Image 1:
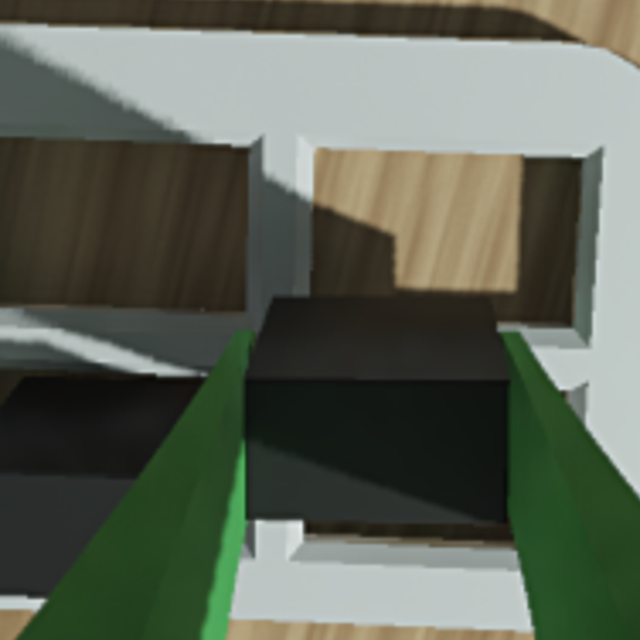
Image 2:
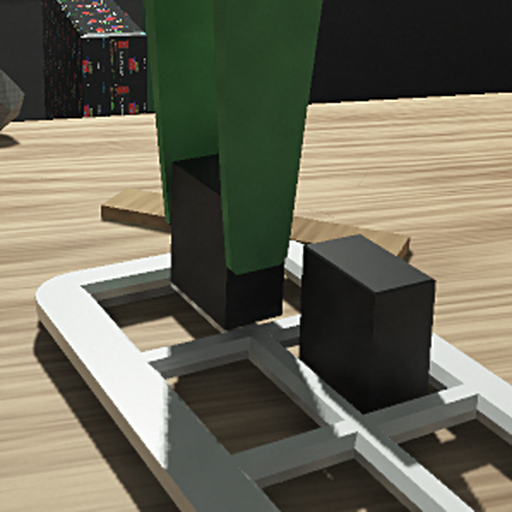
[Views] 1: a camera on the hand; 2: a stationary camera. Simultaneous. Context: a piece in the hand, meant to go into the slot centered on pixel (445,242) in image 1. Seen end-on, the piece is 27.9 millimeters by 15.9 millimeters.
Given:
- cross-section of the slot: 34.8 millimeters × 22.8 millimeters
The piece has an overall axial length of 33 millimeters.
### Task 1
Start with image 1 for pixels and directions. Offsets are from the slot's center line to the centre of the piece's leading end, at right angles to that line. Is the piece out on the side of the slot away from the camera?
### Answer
Yes
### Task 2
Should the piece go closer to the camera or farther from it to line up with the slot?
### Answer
Closer
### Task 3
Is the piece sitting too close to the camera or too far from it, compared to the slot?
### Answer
Too far
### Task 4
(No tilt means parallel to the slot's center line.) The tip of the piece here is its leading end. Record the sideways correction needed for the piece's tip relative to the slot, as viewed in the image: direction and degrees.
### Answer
Left, 2°
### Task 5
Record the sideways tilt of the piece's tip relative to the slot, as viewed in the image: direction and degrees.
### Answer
Right, 2°
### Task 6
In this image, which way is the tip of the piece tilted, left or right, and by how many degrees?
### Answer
Right, 2 degrees
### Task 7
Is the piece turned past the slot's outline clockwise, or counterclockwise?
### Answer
counterclockwise
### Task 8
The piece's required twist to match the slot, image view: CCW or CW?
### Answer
CW
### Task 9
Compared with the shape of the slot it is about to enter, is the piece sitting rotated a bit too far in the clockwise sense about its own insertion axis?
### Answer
No
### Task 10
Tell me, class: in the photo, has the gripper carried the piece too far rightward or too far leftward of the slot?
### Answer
It has carried it too far leftward.
